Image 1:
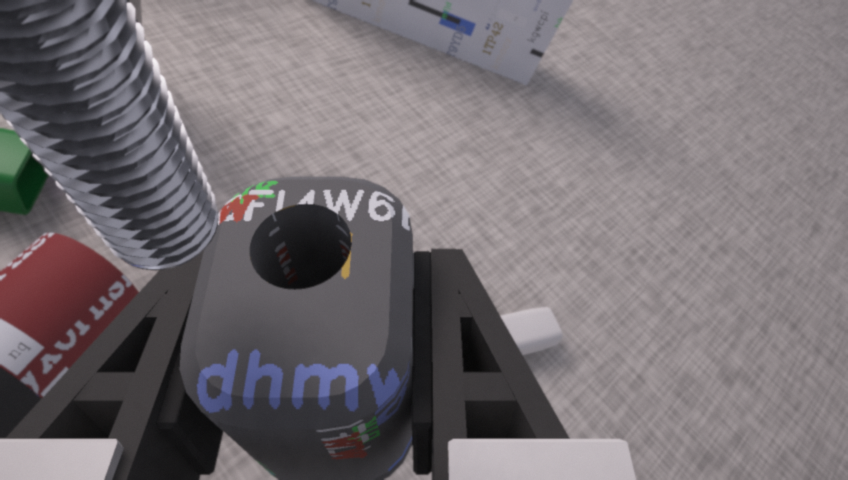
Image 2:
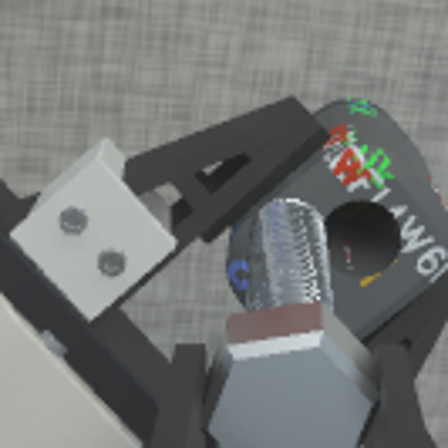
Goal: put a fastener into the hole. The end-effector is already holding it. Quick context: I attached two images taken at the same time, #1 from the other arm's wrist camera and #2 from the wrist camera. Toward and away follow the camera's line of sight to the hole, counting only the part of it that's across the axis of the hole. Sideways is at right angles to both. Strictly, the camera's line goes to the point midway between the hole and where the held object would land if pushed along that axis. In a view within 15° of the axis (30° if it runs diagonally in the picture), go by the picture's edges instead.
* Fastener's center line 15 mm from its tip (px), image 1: [98, 113]
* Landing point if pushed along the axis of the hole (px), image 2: [288, 207]

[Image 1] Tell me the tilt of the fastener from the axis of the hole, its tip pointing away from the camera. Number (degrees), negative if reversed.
+5.1
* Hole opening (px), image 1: [300, 244]
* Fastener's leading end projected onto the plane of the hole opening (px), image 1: [203, 281]

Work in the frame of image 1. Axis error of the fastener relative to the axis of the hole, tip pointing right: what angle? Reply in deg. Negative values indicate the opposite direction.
-2.2

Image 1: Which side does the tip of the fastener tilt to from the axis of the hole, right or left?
Left
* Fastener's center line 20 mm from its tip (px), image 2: [288, 304]
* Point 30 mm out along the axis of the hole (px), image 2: [376, 324]
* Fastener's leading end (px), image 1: [165, 225]
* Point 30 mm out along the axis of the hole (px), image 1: [223, 9]
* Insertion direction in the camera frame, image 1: [0.00, 0.54, 0.84]
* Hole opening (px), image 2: [360, 239]
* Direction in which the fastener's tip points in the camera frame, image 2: [0.01, -0.29, 0.96]
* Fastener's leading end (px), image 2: [288, 232]

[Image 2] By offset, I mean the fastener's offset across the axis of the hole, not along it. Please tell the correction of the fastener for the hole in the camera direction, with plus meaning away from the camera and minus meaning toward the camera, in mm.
+6 mm

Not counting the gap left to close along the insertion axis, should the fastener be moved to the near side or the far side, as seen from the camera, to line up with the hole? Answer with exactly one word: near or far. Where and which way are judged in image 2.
far
